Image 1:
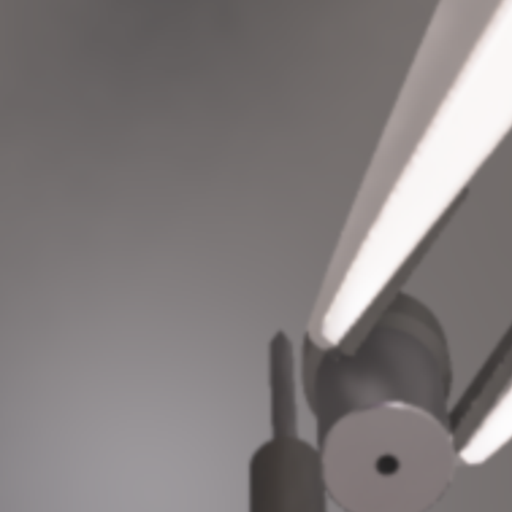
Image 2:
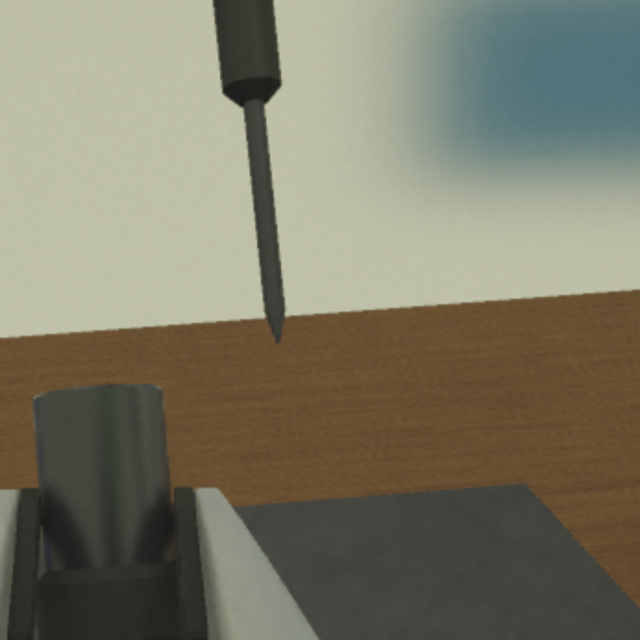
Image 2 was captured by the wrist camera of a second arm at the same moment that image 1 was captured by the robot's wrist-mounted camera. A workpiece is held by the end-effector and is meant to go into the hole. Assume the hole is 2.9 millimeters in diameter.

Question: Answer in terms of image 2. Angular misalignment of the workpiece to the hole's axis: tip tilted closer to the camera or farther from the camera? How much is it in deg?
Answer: 0°

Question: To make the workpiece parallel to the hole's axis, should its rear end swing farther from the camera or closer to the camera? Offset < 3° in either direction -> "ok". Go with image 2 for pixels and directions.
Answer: ok

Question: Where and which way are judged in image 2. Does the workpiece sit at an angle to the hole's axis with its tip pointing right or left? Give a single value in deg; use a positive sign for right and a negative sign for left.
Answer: 1

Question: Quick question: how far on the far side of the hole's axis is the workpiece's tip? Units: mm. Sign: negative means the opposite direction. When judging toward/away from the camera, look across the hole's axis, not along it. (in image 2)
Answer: -4

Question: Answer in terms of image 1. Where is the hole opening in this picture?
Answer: (387,465)

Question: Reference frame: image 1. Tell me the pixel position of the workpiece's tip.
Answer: (280,331)

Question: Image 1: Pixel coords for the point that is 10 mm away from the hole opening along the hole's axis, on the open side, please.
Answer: (392,507)

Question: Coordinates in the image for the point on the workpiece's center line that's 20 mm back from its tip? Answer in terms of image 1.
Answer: (284,417)

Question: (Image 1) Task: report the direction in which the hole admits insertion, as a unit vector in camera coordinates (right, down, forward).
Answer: [-0.06, -0.58, 0.82]

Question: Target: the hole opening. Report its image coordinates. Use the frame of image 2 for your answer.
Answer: (97,392)

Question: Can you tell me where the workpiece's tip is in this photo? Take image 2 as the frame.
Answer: (278,343)

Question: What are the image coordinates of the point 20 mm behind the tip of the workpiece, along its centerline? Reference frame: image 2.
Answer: (260,175)

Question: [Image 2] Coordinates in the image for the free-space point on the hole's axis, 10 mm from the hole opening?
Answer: (90,311)

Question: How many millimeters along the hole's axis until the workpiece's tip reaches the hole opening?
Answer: 4 mm

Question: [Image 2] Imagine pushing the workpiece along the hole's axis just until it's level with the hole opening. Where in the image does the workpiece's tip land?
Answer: (280,373)

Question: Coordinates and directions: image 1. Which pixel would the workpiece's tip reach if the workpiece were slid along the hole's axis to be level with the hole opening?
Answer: (279,318)
